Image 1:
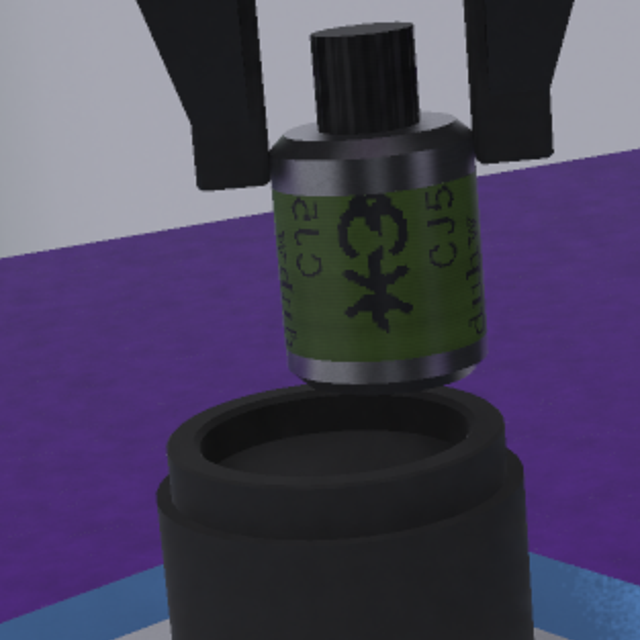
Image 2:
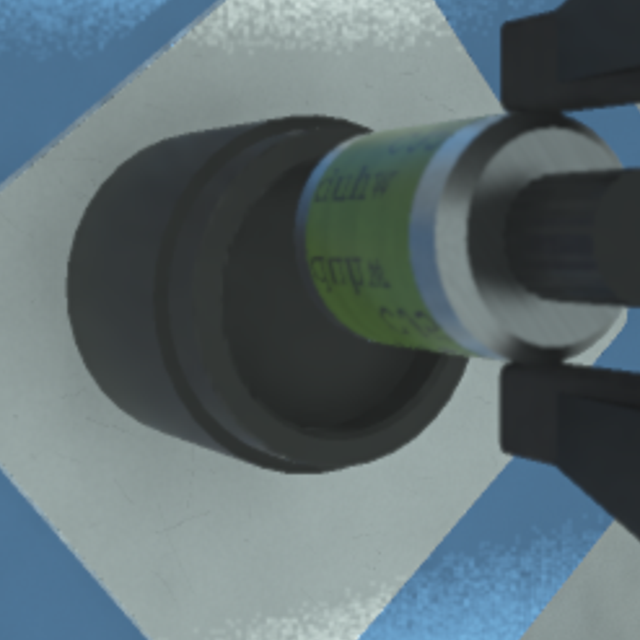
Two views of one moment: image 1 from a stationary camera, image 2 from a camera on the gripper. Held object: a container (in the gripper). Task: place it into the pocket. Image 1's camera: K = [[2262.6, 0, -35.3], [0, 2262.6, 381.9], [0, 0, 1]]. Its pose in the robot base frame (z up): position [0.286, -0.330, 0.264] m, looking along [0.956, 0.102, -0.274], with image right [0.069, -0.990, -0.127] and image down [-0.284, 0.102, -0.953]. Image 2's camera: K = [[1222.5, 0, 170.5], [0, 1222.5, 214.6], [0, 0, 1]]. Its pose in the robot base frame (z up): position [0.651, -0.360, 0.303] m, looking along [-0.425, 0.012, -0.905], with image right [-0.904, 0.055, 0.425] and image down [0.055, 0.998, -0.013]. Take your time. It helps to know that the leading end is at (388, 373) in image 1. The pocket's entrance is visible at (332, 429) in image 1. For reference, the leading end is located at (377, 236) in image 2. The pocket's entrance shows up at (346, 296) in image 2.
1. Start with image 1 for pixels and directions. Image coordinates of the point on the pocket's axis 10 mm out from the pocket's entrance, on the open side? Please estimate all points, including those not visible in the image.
(326, 355)

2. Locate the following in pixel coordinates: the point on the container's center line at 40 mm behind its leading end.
(363, 59)

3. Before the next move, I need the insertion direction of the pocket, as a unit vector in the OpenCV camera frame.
[0.13, 0.95, 0.27]

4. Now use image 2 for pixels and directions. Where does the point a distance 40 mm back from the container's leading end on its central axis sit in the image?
(617, 237)

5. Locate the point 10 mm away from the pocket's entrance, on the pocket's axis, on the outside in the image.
(393, 300)

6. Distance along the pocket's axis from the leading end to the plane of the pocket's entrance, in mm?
7 mm

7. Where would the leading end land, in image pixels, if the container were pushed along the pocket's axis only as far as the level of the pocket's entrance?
(346, 236)

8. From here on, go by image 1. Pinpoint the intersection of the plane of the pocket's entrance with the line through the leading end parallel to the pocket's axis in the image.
(392, 424)

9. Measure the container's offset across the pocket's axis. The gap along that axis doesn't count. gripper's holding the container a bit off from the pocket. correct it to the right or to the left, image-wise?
to the left

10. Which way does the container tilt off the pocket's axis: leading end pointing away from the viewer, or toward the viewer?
Toward

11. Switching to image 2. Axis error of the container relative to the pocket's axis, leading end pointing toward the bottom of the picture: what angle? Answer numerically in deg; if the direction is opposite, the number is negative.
0

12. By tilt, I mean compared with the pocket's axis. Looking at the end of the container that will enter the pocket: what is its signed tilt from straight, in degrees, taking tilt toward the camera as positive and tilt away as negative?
-2°

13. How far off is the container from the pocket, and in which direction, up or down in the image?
8 mm up
